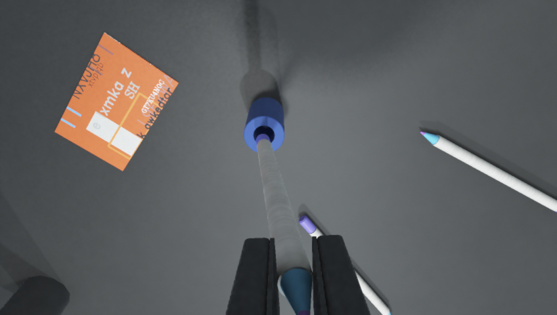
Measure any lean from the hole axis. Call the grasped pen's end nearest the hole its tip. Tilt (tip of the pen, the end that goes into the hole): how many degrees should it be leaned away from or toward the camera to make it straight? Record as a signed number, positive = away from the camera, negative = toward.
-12°
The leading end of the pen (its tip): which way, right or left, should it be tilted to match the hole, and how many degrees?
Right, 4°
